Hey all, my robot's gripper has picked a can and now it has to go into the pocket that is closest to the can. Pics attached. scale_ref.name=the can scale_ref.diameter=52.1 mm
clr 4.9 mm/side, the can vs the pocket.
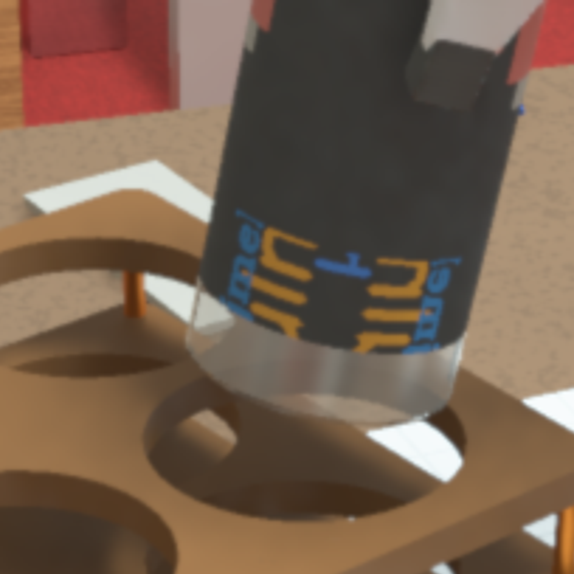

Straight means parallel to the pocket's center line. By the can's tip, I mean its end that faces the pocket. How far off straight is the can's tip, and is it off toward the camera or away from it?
7°, toward the camera
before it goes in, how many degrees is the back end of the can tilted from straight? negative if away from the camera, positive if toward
-7°
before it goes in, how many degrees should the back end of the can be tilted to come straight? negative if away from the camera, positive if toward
+7°
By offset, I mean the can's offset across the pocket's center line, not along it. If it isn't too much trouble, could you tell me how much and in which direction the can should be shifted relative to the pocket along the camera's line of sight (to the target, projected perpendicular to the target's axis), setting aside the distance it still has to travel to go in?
12 mm toward the camera
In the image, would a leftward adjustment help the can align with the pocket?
Yes
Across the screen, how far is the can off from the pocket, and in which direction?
2 mm to the right
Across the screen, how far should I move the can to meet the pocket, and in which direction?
2 mm to the left
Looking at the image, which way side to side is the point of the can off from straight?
Left
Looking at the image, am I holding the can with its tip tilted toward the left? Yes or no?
Yes
